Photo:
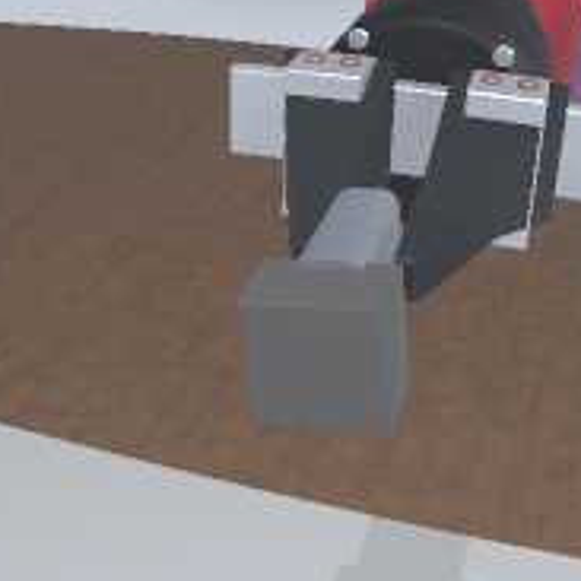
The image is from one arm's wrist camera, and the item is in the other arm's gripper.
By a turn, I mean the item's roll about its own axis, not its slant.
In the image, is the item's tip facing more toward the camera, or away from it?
Toward
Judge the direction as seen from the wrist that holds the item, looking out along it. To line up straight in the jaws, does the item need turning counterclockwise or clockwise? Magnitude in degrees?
7 degrees counterclockwise
